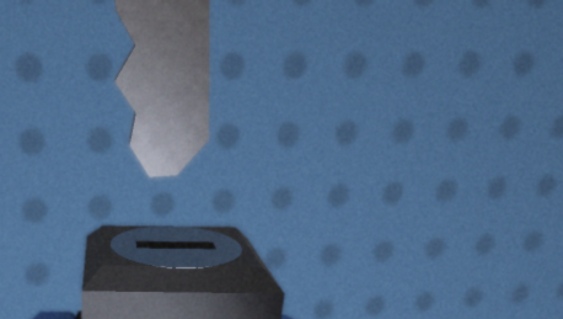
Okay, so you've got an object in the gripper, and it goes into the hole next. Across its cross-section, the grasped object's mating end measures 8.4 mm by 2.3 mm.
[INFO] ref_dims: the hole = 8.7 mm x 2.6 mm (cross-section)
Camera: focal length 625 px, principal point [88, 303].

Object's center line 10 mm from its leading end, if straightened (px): [167, 59]
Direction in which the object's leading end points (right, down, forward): [0.08, 0.90, 0.42]
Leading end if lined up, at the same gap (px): [180, 158]
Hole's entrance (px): [175, 245]

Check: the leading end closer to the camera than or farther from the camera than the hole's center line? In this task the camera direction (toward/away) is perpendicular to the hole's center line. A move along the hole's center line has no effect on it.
Closer
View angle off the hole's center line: 71.6°
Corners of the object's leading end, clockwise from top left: [147, 171], [173, 169], [176, 175], [149, 177]
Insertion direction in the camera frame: [0.00, 0.91, 0.41]
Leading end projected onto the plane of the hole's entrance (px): [156, 268]

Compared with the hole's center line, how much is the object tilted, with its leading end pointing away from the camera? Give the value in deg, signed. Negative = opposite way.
1.8

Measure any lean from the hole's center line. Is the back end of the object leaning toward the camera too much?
Yes

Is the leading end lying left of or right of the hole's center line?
Left

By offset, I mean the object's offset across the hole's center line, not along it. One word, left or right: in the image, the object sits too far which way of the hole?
left

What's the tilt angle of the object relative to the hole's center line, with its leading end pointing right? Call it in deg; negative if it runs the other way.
4.4
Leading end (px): [161, 173]
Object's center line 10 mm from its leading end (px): [158, 59]
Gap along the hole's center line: 10 mm
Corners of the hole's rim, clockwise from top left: [135, 241], [212, 242], [216, 249], [136, 248]
